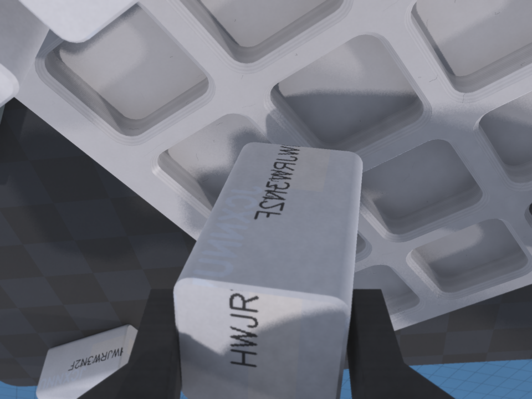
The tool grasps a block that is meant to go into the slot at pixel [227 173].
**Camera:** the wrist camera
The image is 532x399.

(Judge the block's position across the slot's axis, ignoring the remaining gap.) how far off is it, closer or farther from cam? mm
closer, 15 mm
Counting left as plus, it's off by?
-20 mm
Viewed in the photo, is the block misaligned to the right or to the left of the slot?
Right
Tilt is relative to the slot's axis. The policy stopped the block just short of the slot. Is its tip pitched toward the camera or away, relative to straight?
Its tip is pitched away from the camera.
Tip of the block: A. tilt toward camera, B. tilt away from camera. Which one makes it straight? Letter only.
A
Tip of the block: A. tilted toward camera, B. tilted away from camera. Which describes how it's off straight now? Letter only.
B
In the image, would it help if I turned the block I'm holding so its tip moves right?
No
